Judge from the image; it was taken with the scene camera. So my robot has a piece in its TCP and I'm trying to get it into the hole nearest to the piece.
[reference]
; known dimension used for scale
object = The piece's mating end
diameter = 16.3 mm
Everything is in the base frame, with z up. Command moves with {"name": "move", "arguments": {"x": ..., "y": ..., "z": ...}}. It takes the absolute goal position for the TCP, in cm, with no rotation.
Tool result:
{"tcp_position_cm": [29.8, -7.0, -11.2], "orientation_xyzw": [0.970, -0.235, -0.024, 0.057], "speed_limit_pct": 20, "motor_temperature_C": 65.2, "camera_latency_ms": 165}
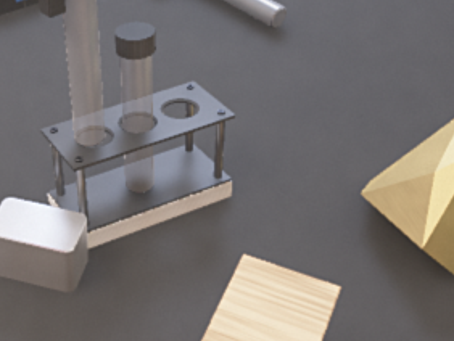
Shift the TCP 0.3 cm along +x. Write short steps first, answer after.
Now at [29.8, -7.0, -11.2]
Move by [0.3, 0.0, 0.0]
x: 29.8 + 0.3 = 30.1
y: -7.0 + 0.0 = -7.0
z: -11.2 + 0.0 = -11.2
Answer: {"name": "move", "arguments": {"x": 30.1, "y": -7.0, "z": -11.2}}
